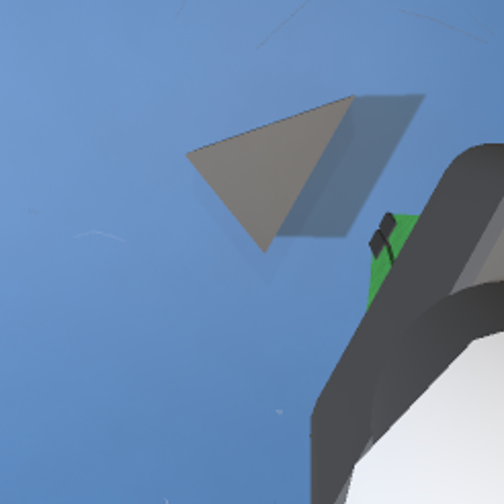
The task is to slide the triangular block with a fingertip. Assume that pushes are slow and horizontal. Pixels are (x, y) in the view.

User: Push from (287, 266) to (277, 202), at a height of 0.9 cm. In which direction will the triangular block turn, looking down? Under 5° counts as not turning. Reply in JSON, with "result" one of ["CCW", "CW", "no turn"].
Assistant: {"result": "CW"}
